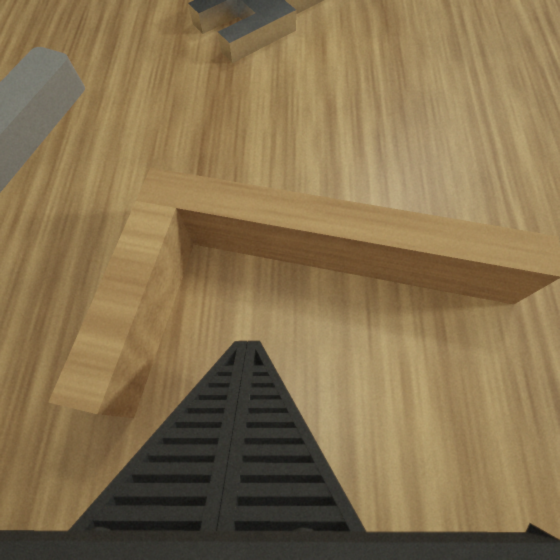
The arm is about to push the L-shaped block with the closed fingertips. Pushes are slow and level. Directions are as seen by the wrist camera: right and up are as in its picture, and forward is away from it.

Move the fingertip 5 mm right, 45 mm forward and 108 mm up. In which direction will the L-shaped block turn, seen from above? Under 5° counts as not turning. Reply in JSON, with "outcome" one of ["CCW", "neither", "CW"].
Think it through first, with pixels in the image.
The push goes from [248, 358] to [265, 125].
In the image, it goes mostly up.
The center of mass is at [273, 259].
The push's line passes left of the center of mass.
Pushing up, left of the center of mass, turns it clockwise.
Answer: {"outcome": "CW"}
